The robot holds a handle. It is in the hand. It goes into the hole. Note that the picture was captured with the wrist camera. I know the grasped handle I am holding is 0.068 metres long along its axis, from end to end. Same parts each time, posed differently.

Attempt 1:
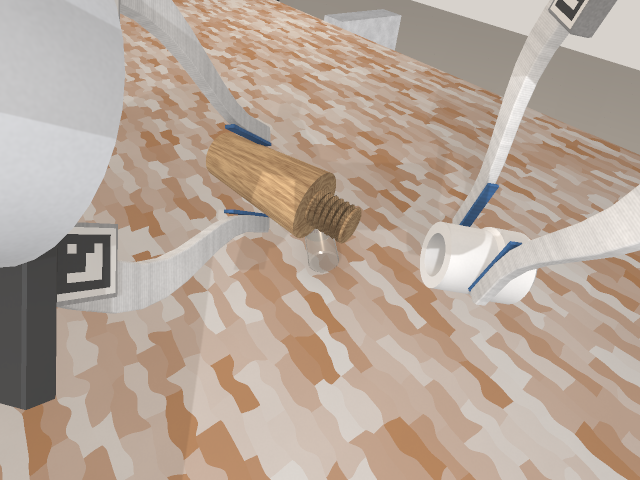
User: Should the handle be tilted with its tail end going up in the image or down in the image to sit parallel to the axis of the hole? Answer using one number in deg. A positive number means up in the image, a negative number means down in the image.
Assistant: -19
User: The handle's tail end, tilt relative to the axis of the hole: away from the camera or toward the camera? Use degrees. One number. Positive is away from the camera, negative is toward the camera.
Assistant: 29
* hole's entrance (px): (434, 254)
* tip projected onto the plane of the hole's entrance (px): (432, 241)

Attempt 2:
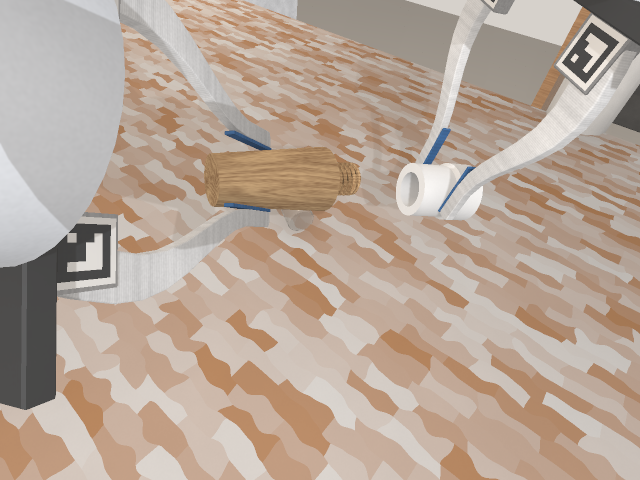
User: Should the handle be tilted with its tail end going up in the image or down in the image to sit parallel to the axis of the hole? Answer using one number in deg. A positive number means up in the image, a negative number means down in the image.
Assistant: 4
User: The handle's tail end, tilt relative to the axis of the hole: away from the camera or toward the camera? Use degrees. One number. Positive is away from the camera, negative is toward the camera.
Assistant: -13
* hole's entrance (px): (409, 189)
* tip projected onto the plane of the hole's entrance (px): (403, 182)

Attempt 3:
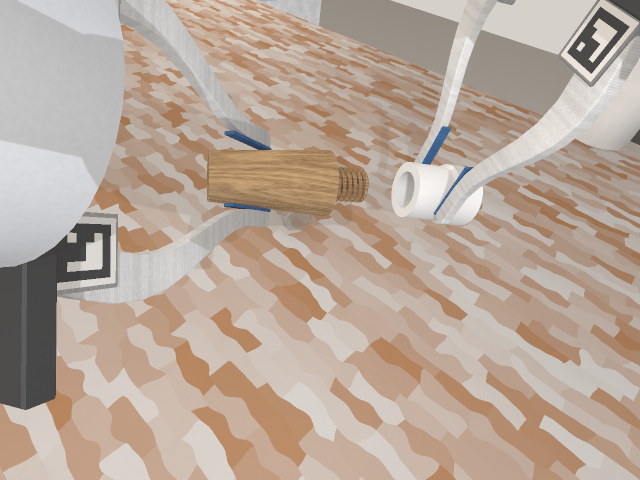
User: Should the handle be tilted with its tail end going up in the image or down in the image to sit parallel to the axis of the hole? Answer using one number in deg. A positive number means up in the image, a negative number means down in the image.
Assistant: 3
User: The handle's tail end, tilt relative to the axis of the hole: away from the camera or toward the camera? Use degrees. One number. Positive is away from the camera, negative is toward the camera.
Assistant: -2
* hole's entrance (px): (404, 189)
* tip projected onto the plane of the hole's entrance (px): (401, 190)

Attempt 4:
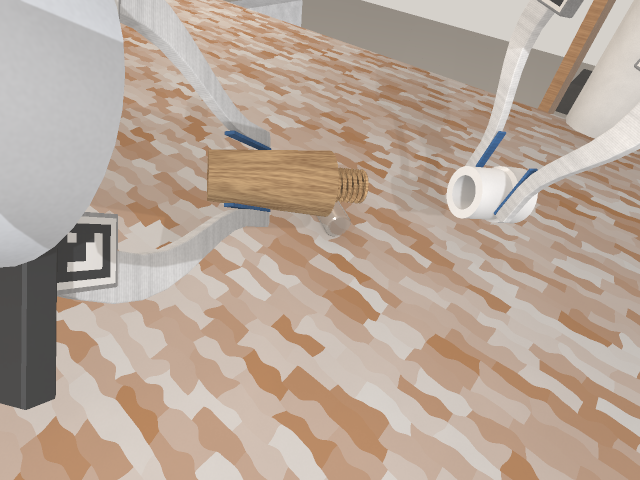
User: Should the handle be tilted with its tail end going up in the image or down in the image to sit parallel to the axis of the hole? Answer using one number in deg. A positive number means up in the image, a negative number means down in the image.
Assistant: 0
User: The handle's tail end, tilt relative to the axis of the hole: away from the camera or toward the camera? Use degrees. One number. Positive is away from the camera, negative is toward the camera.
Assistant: 0
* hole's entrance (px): (463, 192)
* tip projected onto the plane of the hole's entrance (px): (458, 193)
